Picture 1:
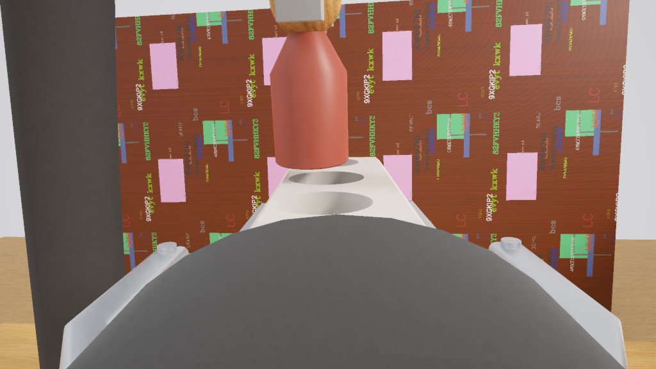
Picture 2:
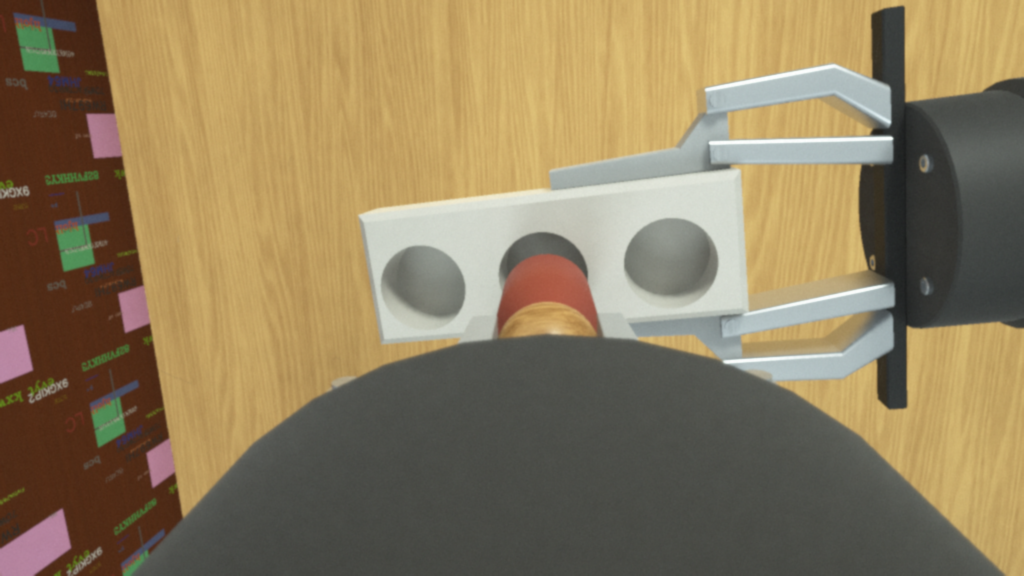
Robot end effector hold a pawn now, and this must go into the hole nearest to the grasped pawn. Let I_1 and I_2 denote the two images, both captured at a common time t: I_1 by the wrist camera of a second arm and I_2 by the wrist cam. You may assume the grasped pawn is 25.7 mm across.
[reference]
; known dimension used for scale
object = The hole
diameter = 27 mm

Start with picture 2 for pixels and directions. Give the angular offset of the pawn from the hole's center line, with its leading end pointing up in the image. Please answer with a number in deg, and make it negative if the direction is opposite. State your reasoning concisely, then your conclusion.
Leading end at (546, 297)
30 mm back along its center line: (547, 325)
If it were straight, that would be at (535, 325)
The difference has a component of 0.4 px up in the image
At about 3.85 px/mm, that's 0.4 / 3.85 = 0.1 mm
Its tail end leans asin(0.1 / 30) = 0° that way
=> 0
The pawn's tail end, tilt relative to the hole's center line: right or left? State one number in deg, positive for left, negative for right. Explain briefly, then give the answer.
Leading end at (546, 297)
30 mm back along its center line: (547, 325)
If it were straight, that would be at (535, 325)
The difference has a component of 11.3 px right
At about 3.99 px/mm, that's 11.3 / 3.99 = 2.8 mm
Its tail end leans asin(2.8 / 30) = 5° that way, so its leading end points left
=> -5
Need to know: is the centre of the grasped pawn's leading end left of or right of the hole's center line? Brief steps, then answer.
Leading end at (546, 297), hole at (543, 276)
Gap along the axis ≈ 6.2 mm
Pushed straight in, it lands at (548, 292)
Its miss has a component of 5.4 px right
Scale that way ≈ 3.32 px/mm
Offset = 5.4 / 3.32 = 1.6 mm
=> Right
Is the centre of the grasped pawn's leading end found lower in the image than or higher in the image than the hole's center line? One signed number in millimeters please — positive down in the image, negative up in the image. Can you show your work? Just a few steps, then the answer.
Leading end at (546, 297), hole at (543, 276)
Gap along the axis ≈ 6.2 mm
Pushed straight in, it lands at (548, 292)
Its miss has a component of 15.5 px down in the image
Scale that way ≈ 3.24 px/mm
Offset = 15.5 / 3.24 = 4.8 mm
=> 4.8
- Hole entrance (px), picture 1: (326, 177)
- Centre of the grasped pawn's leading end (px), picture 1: (312, 160)
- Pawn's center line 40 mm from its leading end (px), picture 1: (307, 42)
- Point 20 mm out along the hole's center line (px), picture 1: (325, 121)
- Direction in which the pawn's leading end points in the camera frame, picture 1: [0.03, 0.96, 0.29]
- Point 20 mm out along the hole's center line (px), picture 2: (536, 292)
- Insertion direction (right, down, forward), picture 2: [0.14, -0.23, 0.96]
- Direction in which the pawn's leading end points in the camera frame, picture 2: [0.04, -0.22, 0.97]
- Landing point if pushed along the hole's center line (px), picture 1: (312, 178)
